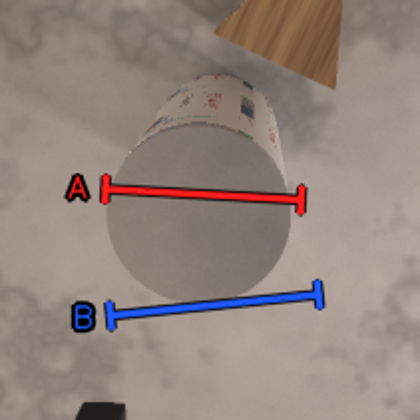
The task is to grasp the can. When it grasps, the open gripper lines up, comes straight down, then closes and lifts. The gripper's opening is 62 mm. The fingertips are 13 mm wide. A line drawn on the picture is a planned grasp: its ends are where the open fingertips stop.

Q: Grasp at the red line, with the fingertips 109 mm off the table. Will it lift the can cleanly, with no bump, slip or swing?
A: Yes.
